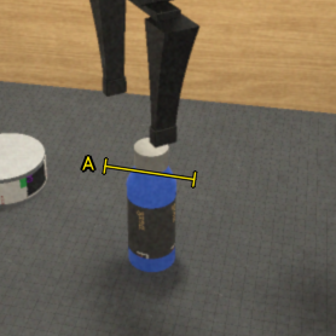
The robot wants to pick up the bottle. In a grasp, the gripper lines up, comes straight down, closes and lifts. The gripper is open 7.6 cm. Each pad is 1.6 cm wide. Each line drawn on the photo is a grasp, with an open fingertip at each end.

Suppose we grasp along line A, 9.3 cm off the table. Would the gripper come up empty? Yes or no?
No
